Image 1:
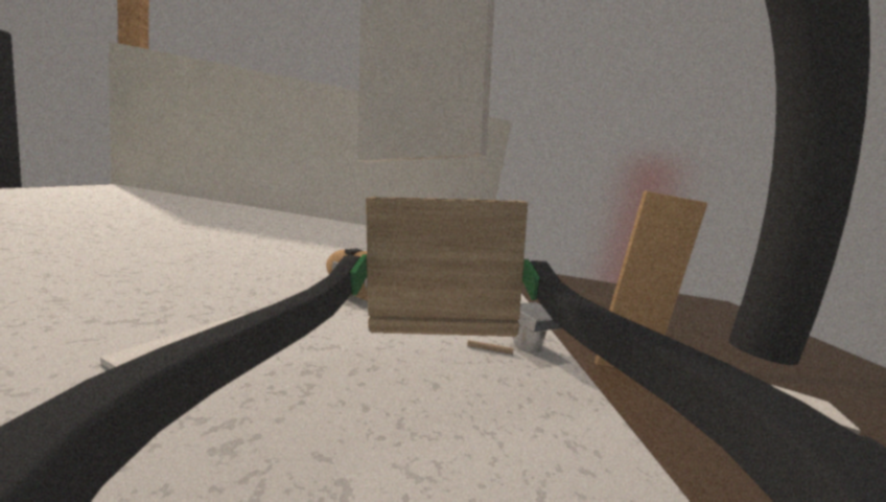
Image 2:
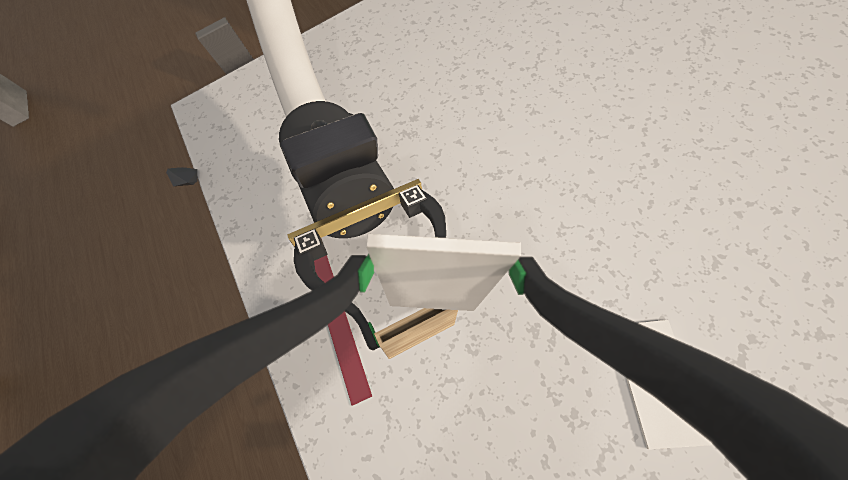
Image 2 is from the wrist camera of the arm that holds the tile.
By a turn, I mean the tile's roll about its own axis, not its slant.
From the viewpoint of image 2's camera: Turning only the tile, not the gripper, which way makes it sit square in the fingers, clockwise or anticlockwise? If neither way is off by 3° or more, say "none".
none

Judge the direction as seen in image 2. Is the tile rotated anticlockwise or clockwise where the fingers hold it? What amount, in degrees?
Clockwise, 2°
